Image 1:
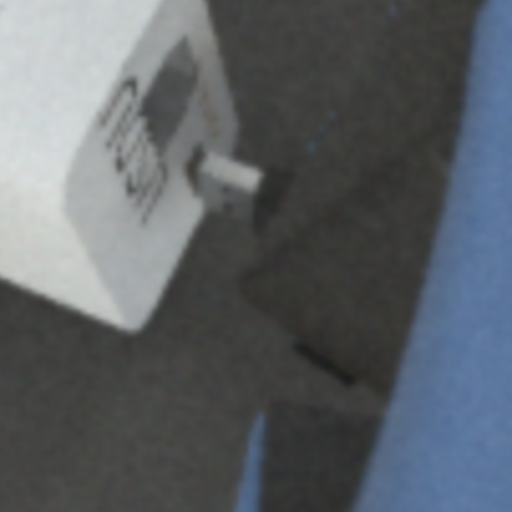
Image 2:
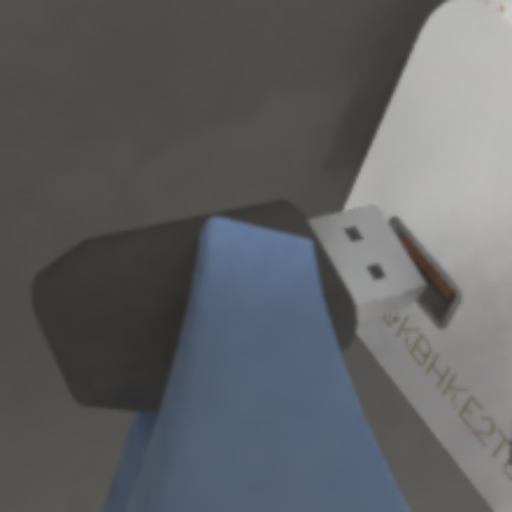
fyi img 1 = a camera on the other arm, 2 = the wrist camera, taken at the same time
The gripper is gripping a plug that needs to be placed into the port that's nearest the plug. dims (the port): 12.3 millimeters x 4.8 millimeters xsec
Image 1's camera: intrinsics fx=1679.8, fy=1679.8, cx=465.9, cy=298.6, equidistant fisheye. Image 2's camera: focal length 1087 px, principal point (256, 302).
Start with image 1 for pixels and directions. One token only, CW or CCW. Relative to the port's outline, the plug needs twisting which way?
CCW

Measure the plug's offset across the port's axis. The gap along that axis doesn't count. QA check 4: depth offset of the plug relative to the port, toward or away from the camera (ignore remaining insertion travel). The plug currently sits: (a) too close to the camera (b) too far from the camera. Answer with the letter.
b

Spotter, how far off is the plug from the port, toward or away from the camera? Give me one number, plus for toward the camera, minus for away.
-3 mm

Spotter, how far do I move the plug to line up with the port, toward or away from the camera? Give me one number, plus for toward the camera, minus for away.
+3 mm

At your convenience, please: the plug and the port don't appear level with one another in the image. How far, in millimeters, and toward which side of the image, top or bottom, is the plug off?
Toward the bottom, 1 mm

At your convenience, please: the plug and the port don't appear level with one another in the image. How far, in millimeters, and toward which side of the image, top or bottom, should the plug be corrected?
Toward the top, 1 mm
